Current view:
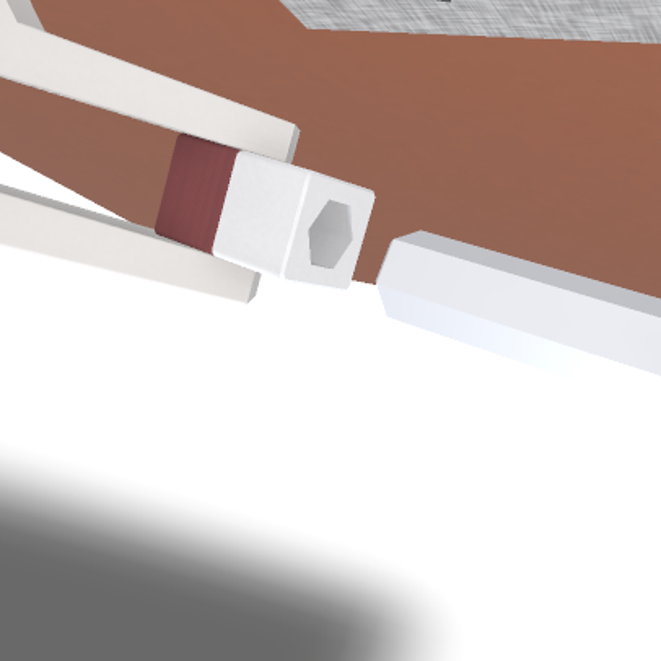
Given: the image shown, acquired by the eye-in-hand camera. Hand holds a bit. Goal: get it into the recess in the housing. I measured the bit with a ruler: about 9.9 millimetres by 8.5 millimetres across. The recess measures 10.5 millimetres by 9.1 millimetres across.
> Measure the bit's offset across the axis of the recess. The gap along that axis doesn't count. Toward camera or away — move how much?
22.4 mm away from the camera.
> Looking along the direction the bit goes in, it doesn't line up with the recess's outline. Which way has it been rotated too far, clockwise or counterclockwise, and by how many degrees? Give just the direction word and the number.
counterclockwise 19
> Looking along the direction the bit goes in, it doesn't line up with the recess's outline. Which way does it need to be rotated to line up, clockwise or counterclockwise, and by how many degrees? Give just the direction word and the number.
clockwise 19
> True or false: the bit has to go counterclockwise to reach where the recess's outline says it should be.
False.
